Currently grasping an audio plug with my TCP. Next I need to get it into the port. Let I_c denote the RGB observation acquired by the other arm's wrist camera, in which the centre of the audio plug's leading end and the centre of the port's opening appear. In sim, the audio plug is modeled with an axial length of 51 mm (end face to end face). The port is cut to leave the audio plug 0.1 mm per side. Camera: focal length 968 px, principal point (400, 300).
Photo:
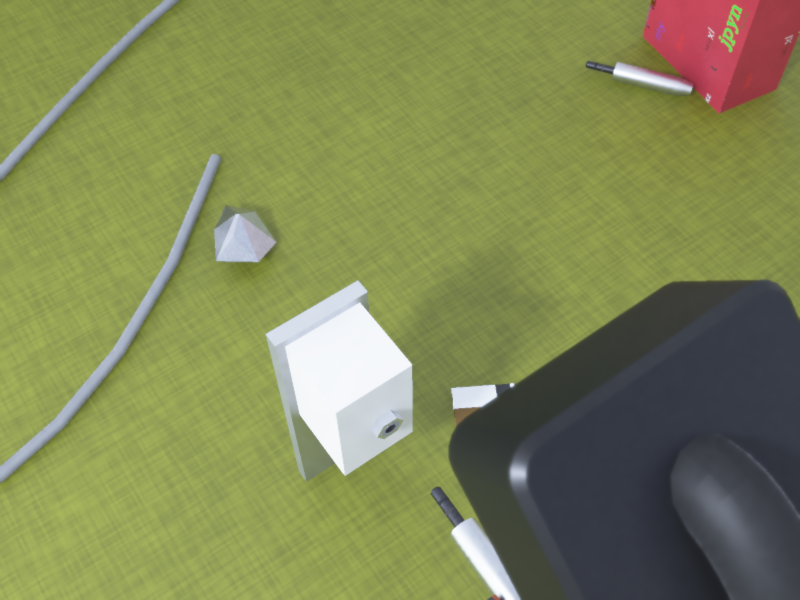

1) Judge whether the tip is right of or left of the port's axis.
left

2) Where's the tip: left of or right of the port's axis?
left

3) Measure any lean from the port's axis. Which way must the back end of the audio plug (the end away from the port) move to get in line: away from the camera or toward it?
Away from the camera

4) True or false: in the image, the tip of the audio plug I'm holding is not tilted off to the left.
True

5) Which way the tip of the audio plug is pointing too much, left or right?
It points too much to the right.
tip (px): (434, 489)
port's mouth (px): (390, 428)
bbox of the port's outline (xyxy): [385, 424, 395, 433]
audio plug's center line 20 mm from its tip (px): (475, 545)
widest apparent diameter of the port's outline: 13 px
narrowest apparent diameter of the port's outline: 5 px
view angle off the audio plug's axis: 69.3°
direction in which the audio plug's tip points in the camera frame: [-0.54, -0.67, 0.51]
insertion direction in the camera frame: [-0.58, -0.67, 0.46]
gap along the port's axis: 23 mm
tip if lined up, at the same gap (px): (436, 487)
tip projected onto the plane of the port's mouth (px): (388, 431)
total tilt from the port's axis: 3.5°
